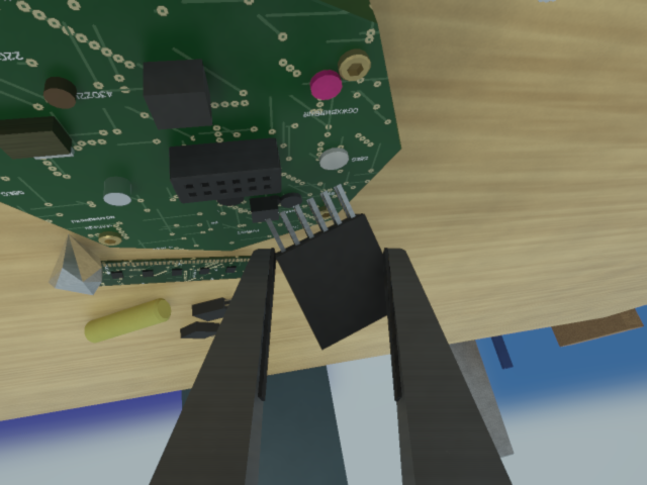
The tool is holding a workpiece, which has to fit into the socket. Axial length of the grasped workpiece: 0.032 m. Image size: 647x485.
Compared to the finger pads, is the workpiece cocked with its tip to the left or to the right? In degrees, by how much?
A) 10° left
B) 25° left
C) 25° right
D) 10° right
B
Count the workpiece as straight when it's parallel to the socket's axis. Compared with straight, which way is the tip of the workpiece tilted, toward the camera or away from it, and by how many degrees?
Toward the camera, 29°
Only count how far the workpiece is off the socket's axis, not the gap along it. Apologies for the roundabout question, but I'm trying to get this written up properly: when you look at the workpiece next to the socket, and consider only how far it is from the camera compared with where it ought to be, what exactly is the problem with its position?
It's too close to the camera
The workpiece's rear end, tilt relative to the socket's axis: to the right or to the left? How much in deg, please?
18° right
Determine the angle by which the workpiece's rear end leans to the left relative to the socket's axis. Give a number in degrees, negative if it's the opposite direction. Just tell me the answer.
-18
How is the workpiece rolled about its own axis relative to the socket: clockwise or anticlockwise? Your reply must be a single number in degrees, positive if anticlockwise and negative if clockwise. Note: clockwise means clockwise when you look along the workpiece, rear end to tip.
5
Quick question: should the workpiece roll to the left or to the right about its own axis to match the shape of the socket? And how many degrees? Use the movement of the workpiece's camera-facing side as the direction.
5° right
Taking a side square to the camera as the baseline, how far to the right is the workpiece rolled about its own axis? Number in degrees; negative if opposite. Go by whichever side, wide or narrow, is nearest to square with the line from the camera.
6
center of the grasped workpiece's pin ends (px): [302, 202]
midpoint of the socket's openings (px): [229, 187]
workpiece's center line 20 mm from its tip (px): [339, 279]
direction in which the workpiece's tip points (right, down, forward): [-0.43, -0.89, -0.12]
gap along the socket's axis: 7.8 mm
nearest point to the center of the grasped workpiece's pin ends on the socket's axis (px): [232, 215]
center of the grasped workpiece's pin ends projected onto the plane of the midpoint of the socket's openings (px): [297, 174]
